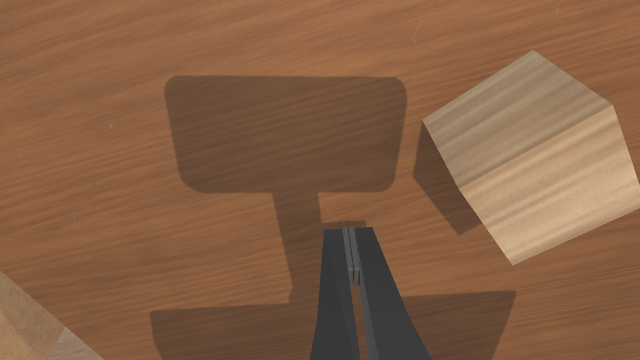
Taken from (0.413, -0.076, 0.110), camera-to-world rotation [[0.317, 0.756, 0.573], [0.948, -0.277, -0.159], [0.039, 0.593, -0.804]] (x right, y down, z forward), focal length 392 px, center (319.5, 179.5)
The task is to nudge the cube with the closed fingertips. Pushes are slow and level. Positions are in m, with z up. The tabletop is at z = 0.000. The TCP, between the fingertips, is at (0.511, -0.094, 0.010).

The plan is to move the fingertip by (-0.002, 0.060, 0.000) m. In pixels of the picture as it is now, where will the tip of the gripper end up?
(521, 183)

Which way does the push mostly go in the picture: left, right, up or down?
right

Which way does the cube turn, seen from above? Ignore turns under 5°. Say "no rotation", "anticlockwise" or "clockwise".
anticlockwise
